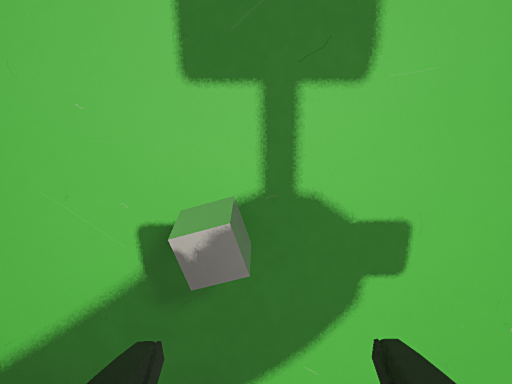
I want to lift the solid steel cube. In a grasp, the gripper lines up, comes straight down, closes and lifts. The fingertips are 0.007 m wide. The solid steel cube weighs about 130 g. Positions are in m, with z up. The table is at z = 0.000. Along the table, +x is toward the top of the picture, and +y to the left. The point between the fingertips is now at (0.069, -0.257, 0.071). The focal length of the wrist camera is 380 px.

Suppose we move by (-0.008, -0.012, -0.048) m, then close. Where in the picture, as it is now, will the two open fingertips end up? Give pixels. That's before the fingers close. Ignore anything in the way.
(221, 274) and (368, 272)

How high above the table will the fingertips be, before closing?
0.023 m

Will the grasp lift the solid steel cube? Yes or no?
No

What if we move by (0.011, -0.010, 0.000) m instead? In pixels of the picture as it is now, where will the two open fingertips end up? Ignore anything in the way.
(193, 321) and (411, 318)

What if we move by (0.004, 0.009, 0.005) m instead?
(125, 352) and (345, 350)
